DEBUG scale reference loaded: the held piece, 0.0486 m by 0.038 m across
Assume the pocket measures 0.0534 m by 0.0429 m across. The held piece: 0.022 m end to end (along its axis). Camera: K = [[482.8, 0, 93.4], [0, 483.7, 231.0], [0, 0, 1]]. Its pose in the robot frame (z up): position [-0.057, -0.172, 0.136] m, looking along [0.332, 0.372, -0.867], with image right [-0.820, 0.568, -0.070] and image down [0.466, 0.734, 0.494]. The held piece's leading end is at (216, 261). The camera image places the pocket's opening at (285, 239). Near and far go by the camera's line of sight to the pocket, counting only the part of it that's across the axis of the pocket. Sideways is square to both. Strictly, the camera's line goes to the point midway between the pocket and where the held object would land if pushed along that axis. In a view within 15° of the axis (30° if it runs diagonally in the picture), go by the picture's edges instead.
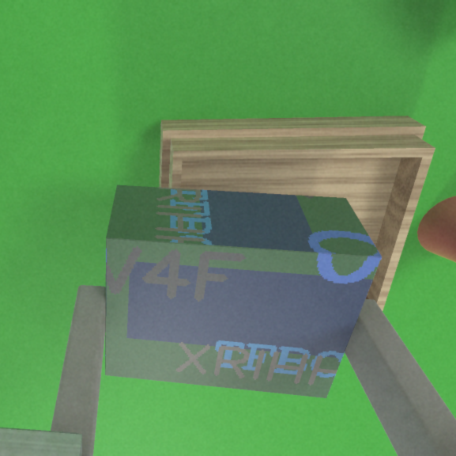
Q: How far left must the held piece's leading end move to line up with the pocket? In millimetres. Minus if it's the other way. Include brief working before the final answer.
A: Leading end at (216, 261), pocket at (285, 239)
Gap along the axis ≈ 8.8 mm
Pushed straight in, it lands at (211, 242)
Its miss has a component of 69.7 px left
Scale that way ≈ 4.12 px/mm
Offset = 69.7 / 4.12 = 16.9 mm
=> -16.9

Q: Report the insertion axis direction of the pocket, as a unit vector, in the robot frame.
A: [0.00, 0.00, -1.00]

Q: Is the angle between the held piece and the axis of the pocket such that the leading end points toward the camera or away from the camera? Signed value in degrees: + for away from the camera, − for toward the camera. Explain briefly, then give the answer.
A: Leading end at (216, 261)
20 mm back along its center line: (224, 319)
If it were straight, that would be at (231, 315)
The difference has a component of 1.9 px away from the camera
At about 3.89 px/mm, that's 1.9 / 3.89 = 0.5 mm
Its rear end leans asin(0.5 / 20) = 1° that way, so its leading end points toward the camera
=> -1

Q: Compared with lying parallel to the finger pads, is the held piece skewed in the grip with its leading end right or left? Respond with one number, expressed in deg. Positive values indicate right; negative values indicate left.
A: 3

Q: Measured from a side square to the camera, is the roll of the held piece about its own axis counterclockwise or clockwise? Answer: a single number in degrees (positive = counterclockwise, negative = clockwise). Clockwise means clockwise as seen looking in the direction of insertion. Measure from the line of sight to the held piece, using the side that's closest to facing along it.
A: -13

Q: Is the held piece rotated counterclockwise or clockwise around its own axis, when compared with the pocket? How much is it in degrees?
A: Clockwise, 2°

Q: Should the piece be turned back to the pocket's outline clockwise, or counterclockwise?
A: counterclockwise

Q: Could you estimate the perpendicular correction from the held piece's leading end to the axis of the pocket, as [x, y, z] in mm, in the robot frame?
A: [-15.9, 8.9, 0.0]

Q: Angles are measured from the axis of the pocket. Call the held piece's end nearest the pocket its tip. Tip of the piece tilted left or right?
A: Right

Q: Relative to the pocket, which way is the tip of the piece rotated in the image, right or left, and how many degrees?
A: Right, 5 degrees

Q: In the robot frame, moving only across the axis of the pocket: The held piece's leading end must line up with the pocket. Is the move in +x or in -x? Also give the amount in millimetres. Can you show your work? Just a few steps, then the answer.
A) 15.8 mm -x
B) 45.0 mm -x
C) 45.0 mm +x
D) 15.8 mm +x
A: Move right ≈ 16.9 mm, along [-0.99, 0.14, 0.00]
Move away from the camera ≈ 6.7 mm, along [0.14, 0.99, 0.00]
x: 16.9 × -0.99 + 6.7 × 0.14 = -15.8 mm
=> A

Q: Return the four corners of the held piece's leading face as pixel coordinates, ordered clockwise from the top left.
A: (117, 184), (345, 197), (304, 328), (114, 311)

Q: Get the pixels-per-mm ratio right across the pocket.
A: 4.2
